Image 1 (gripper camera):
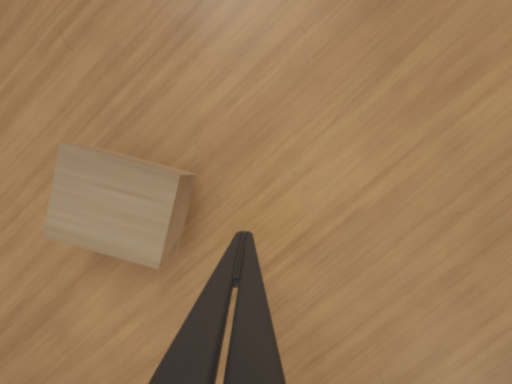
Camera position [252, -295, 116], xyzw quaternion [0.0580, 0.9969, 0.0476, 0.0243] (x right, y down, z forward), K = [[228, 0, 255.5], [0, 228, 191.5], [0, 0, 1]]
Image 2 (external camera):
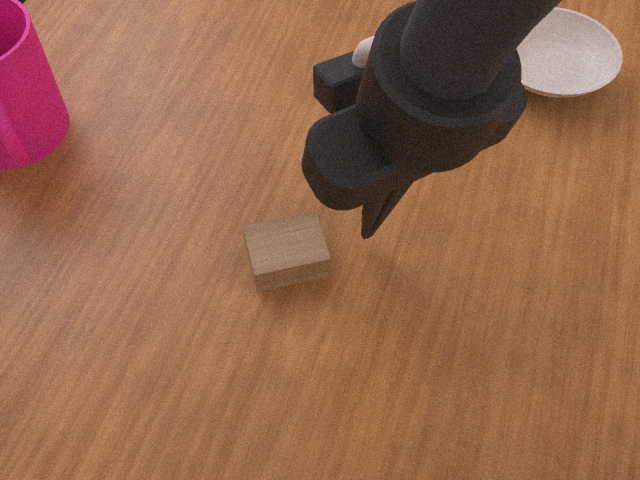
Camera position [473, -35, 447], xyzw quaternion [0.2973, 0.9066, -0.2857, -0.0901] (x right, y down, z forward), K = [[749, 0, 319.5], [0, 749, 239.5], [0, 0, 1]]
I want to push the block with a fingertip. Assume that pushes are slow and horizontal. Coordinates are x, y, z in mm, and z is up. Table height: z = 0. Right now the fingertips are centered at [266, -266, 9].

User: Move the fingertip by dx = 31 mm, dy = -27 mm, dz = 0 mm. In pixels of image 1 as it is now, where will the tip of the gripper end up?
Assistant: [172, 185]

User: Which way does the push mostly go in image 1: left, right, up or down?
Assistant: left

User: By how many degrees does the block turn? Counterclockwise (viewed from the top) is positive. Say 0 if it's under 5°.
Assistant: 13

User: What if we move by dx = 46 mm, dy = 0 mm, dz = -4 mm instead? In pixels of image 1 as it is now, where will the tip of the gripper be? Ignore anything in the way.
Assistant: [155, 241]

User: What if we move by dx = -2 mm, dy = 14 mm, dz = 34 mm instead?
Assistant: [247, 303]

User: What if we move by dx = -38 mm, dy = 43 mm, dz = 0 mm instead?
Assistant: [332, 312]
